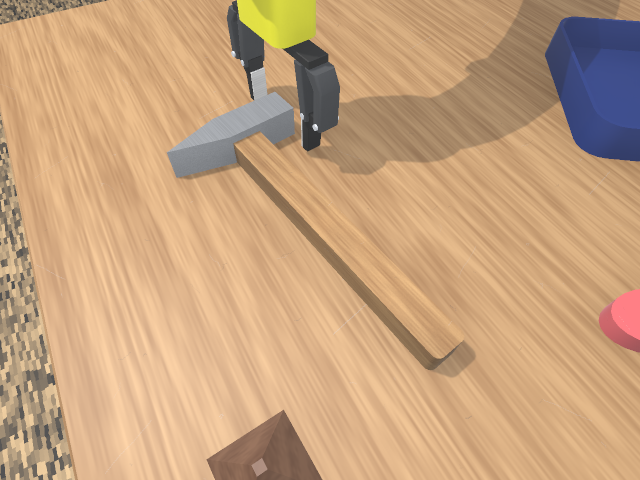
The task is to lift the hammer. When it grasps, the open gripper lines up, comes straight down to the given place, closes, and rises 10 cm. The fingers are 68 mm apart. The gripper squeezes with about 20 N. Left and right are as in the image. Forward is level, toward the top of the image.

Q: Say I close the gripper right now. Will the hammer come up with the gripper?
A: Yes
